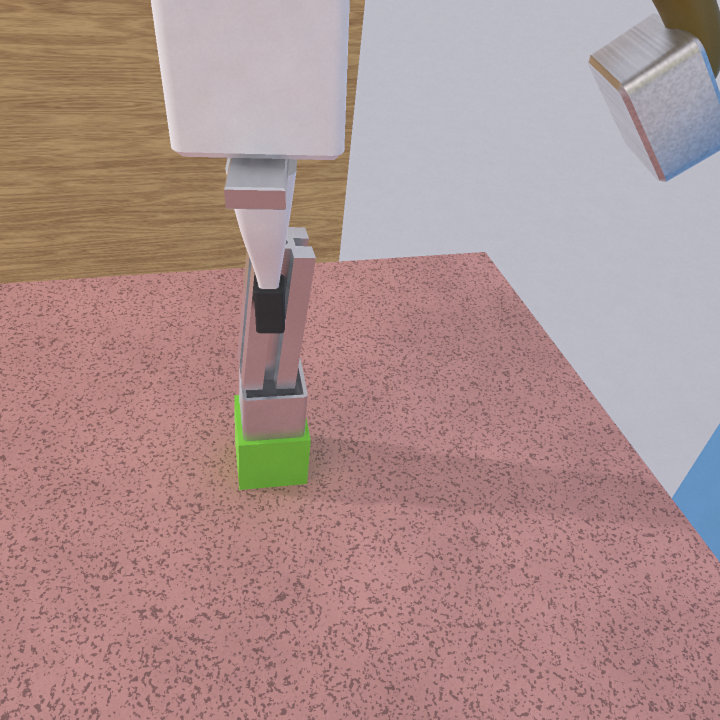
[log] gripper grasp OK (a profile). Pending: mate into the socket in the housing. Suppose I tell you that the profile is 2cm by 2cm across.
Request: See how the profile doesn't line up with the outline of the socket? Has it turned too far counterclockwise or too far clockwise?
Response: counterclockwise
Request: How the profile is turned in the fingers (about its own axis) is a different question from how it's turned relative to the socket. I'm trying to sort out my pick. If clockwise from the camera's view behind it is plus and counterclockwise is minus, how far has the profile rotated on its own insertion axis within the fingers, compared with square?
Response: -11°
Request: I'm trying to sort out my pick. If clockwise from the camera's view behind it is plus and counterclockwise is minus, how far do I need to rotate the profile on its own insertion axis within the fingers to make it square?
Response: 11°
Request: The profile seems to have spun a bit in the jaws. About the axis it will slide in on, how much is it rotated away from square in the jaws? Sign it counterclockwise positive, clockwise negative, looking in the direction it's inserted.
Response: 11°
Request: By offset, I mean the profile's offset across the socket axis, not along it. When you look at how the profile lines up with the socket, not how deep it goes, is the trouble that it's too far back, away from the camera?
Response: Yes
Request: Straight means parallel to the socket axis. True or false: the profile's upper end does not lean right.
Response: false
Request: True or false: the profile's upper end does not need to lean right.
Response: true
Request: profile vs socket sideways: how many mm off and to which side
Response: 2.8 mm, left
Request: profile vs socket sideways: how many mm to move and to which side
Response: 2.8 mm, right
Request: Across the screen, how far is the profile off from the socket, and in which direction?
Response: 2.8 mm to the left
